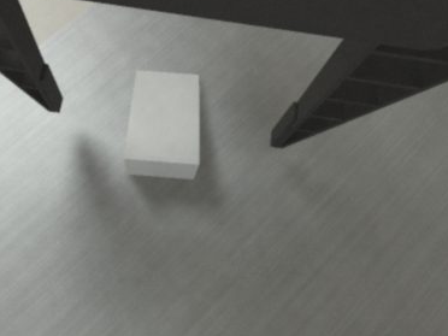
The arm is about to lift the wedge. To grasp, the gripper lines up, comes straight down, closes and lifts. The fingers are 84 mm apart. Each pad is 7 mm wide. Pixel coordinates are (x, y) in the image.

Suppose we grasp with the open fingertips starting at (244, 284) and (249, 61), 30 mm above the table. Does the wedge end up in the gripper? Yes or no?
No
